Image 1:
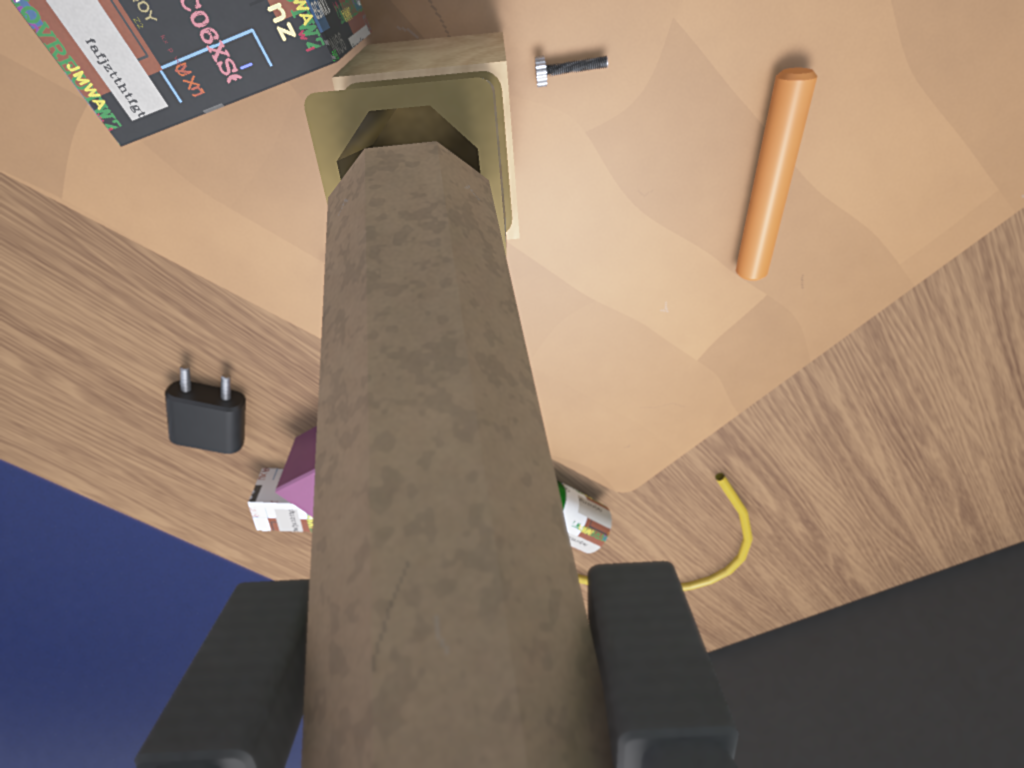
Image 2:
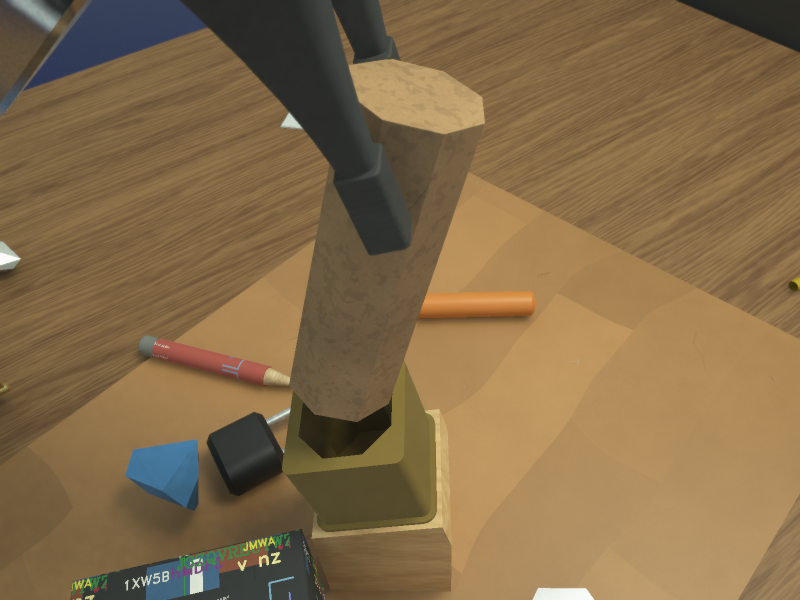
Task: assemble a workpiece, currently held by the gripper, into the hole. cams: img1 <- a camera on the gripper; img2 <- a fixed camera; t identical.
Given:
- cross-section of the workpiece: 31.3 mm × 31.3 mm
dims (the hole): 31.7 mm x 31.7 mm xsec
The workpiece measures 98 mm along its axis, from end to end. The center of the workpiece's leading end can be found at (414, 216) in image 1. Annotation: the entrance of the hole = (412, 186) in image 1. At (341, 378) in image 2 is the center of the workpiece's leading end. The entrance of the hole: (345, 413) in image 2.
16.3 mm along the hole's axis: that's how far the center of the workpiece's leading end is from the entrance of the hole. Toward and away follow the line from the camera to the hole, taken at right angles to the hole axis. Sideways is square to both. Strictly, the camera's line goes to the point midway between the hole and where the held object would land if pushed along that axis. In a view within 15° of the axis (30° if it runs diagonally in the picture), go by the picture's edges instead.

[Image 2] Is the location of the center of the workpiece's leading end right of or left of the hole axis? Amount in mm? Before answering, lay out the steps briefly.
Tip at (341, 378), hole at (345, 413)
Gap along the axis ≈ 16.3 mm
Pushed straight in, it lands at (356, 406)
Its miss has a component of 12.9 px right
Scale that way ≈ 3.04 px/mm
Offset = 12.9 / 3.04 = 4.2 mm
=> right, 4.2 mm

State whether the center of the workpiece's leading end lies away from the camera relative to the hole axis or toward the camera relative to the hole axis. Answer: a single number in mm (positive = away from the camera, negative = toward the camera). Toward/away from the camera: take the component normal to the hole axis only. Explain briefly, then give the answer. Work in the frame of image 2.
Image 2: tip at (341, 378), hole at (345, 413)
Image 1: tip at (414, 216), hole at (412, 186)
Let g be the gap along the axis, d the offset away from image 2's camera, and s the offset to the right in image 2
s ≈ 4.2 mm
In image 2 it looks 10.1 mm out along the axis: 0.6 g + 0.8 d - 0.01 s = 10.1
In image 1 it looks 4.0 mm out along the axis: 0.22 g - 0.96 d + 0.19 s = 4.0
Solving: g = 16.4 mm, d = 0.4 mm
=> 0.4

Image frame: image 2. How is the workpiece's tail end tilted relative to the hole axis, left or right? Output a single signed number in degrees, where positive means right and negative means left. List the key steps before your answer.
Tip at (341, 378)
50 mm back along its center line: (372, 258)
If it were straight, that would be at (283, 271)
The difference has a component of 84.9 px right
At about 3.77 px/mm, that's 84.9 / 3.77 = 22.5 mm
Its tail end leans asin(22.5 / 50) = 27° that way, so its tip points left
=> 27

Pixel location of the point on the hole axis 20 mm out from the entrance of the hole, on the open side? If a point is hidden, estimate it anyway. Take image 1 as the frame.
(397, 202)

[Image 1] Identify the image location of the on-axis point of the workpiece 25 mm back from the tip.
(423, 305)

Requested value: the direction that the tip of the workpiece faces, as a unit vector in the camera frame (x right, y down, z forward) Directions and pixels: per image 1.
[-0.16, -0.82, 0.56]

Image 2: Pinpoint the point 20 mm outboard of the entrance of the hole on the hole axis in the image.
(326, 379)

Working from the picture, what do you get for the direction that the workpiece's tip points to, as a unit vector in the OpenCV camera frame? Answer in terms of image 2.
[-0.22, 0.72, 0.65]

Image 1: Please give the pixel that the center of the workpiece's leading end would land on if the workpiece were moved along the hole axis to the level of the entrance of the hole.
(424, 201)
